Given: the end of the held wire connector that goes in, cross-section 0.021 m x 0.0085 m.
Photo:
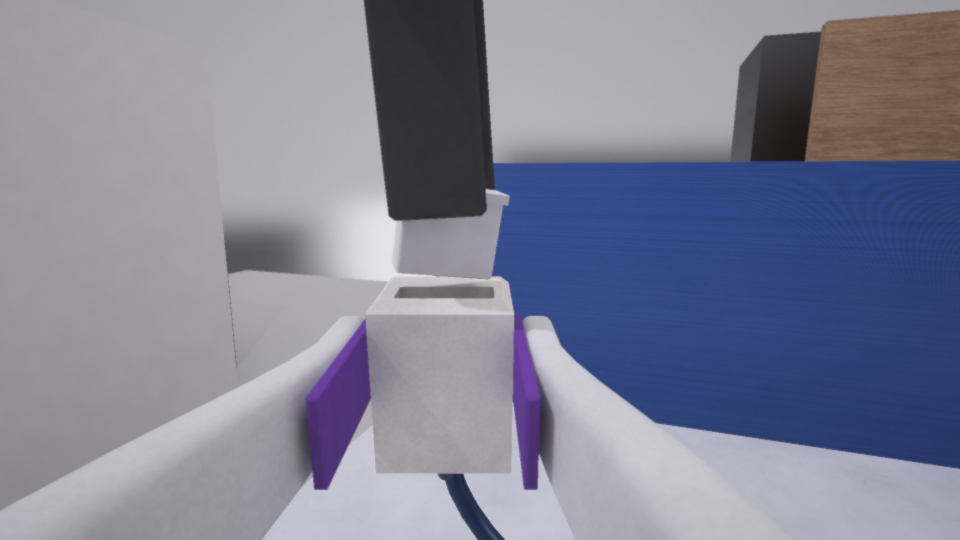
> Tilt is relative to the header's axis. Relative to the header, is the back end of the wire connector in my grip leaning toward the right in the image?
Yes
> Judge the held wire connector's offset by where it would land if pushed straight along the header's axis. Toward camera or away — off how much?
1.8 mm away from the camera.
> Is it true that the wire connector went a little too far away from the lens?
Yes
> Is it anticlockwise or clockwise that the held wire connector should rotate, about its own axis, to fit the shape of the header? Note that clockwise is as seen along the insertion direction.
Clockwise
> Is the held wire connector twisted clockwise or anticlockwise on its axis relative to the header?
Anticlockwise
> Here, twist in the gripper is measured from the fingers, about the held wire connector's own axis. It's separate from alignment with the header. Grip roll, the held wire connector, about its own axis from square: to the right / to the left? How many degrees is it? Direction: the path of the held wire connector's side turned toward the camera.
23.5 degrees right
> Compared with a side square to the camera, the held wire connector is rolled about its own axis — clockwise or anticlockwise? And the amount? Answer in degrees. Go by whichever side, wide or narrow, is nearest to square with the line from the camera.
14.3 degrees anticlockwise
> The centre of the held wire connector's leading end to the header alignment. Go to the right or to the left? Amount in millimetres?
0.8 mm right
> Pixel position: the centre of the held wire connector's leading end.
[441, 271]
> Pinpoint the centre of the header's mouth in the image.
[445, 292]
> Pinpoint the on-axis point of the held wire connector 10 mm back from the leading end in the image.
[447, 226]
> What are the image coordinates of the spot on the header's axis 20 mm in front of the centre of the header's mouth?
[443, 200]
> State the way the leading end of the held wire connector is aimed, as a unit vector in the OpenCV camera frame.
[-0.15, 0.96, 0.25]
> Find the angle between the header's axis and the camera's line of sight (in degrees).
72.9
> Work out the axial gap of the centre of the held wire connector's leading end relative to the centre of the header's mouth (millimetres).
4.3
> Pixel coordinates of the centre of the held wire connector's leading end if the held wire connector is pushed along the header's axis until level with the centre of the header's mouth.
[441, 290]
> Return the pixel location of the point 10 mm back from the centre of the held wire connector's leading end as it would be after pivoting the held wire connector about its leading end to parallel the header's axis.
[440, 226]
